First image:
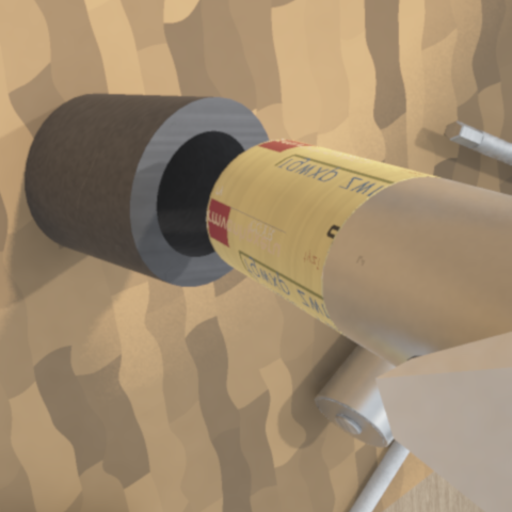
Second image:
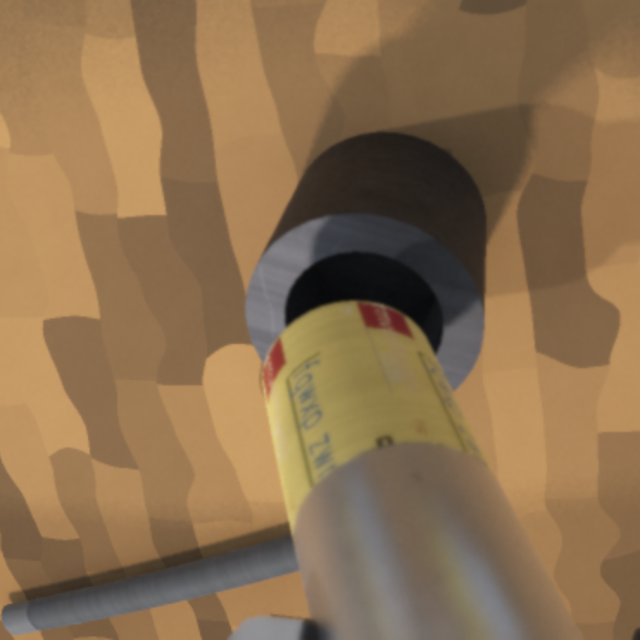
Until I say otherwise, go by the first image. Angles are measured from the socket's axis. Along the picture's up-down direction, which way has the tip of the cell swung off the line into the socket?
Upward

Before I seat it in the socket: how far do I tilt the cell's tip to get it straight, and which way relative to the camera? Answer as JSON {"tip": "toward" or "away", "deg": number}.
{"tip": "toward", "deg": 16}

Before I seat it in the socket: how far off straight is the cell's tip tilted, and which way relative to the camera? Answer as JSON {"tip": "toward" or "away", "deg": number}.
{"tip": "away", "deg": 16}

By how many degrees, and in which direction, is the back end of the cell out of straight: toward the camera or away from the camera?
16°, toward the camera
